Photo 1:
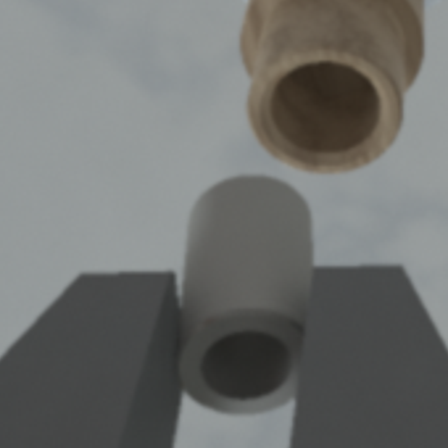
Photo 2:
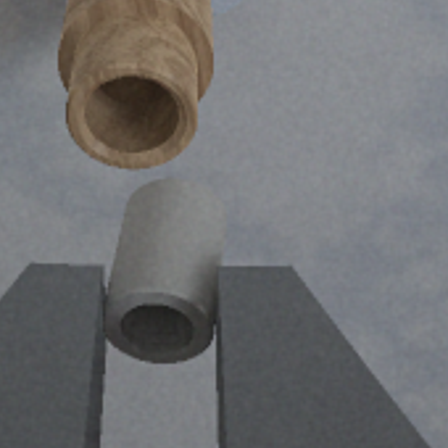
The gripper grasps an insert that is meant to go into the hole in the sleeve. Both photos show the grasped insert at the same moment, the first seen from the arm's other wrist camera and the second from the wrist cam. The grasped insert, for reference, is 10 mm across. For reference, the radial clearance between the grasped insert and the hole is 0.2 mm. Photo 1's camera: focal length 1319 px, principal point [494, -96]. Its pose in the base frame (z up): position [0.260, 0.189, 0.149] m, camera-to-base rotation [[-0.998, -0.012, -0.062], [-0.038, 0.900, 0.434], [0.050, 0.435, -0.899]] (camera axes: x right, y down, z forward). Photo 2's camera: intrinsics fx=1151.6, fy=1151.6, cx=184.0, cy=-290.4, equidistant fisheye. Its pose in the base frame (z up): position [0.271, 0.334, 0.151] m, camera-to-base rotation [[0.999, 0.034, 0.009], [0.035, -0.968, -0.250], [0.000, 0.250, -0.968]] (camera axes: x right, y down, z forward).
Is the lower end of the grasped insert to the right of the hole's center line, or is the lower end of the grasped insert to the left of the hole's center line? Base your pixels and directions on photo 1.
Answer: Left
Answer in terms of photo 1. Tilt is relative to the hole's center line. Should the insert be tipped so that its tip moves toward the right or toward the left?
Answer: Its tip should move toward the right.
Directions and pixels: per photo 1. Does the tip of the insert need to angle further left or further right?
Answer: Further right
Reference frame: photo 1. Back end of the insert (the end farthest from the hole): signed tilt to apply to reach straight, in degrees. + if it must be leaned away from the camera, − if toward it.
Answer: 2°
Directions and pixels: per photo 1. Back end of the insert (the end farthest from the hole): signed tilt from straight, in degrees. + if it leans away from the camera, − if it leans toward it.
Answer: -2°
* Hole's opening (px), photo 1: [325, 113]
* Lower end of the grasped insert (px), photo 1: [250, 225]
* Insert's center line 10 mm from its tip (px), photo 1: [248, 309]
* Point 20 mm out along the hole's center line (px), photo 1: [308, 257]
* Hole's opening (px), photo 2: [131, 119]
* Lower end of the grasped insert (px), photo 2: [176, 216]
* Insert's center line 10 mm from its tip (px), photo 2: [164, 285]
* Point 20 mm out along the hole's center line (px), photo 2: [123, 235]
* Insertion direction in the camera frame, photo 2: [0.00, -0.25, 0.97]
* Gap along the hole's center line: 16.4 mm
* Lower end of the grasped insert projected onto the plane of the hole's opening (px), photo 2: [177, 123]
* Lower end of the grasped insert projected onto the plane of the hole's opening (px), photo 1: [270, 110]
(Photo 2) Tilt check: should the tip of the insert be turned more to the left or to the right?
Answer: left
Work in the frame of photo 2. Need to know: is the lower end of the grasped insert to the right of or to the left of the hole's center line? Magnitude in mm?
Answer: Right, 5.0 mm
